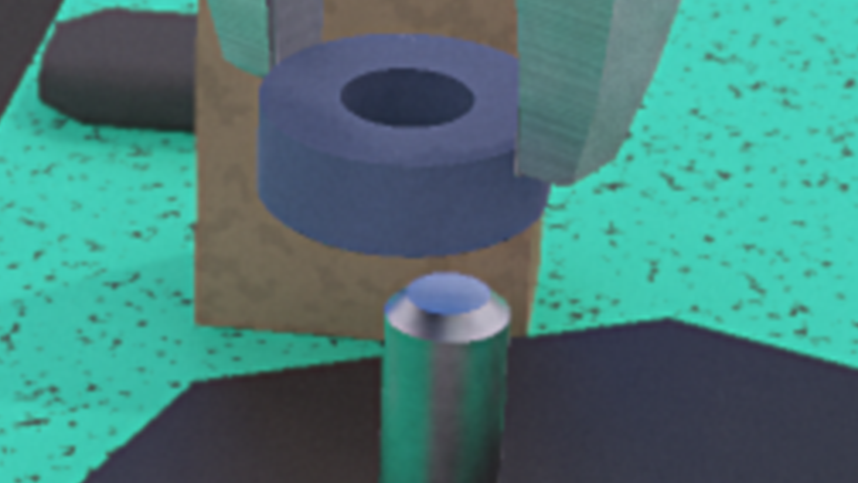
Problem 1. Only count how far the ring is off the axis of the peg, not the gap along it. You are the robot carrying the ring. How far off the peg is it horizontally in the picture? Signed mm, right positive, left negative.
-4 mm
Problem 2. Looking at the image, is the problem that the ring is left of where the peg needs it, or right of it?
It's left of it.
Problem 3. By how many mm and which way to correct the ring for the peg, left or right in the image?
4 mm right
